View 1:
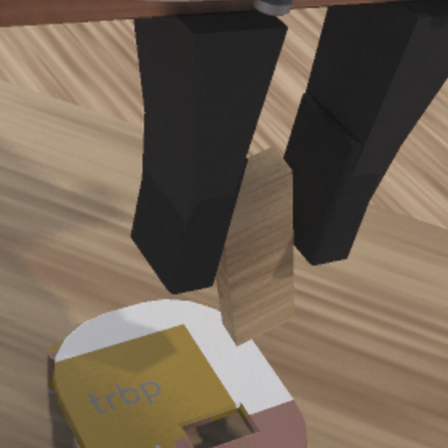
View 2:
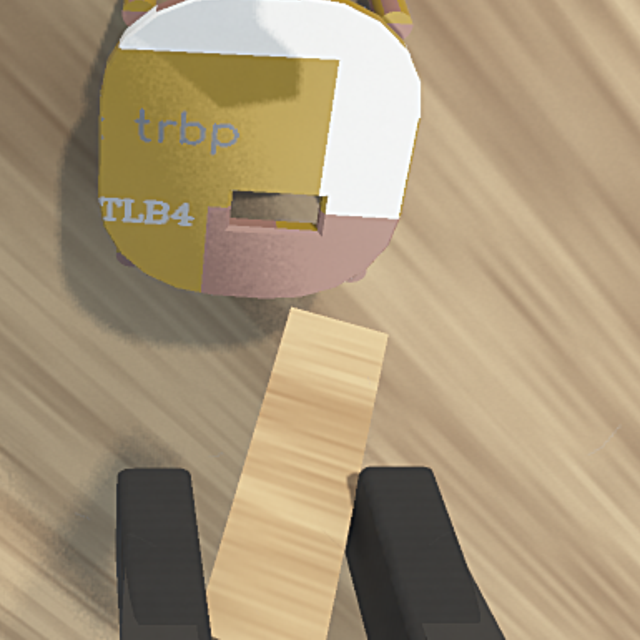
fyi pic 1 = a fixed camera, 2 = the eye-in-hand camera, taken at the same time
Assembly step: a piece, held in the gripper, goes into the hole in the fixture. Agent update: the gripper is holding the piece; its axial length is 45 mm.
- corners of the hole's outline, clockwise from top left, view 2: (232, 193), (323, 198), (317, 233), (229, 227)
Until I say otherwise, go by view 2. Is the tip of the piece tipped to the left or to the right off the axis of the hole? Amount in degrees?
17° right
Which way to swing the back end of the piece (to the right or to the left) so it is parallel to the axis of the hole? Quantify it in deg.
17° right
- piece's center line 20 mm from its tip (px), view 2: (305, 460)
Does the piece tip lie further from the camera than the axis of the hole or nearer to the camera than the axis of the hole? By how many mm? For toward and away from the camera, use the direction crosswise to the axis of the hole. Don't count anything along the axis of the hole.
2 mm nearer
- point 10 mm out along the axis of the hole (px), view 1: (225, 398)
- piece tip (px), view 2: (336, 334)
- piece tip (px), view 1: (258, 320)
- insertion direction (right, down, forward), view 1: [-0.10, 0.69, 0.72]
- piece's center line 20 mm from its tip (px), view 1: (253, 264)
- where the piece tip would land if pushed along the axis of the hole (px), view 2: (316, 201)
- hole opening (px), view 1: (219, 427)
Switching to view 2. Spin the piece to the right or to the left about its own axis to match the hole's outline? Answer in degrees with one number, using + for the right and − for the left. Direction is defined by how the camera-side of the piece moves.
0
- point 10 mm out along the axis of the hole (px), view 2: (279, 256)
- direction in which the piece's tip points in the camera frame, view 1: [0.11, 0.52, 0.85]
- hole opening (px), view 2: (275, 213)
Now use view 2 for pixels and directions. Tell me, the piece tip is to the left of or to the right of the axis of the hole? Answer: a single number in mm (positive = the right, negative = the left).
7
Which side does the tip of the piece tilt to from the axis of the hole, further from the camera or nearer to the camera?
nearer
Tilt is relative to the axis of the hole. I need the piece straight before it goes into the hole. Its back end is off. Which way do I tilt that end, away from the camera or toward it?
Toward the camera.
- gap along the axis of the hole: 28 mm
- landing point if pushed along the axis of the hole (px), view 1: (237, 408)
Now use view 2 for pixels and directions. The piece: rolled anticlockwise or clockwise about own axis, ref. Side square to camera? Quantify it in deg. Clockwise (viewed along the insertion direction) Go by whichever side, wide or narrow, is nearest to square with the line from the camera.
2° anticlockwise
